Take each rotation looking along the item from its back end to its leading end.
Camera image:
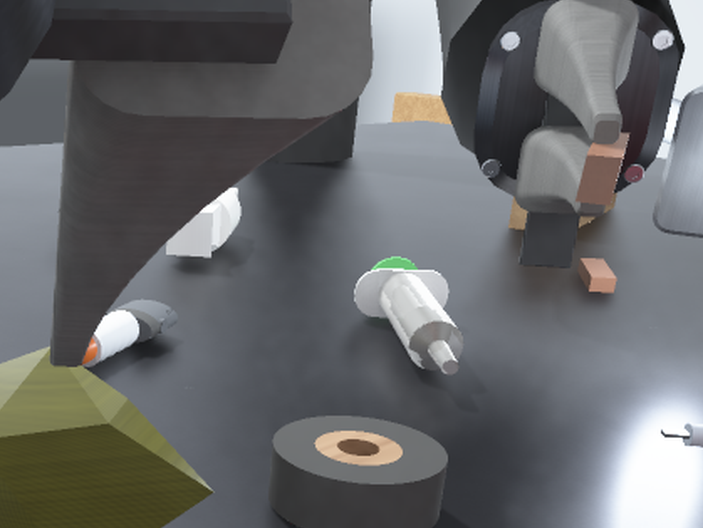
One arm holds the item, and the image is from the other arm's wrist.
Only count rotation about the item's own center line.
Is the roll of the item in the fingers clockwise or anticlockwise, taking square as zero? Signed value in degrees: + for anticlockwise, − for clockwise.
+3
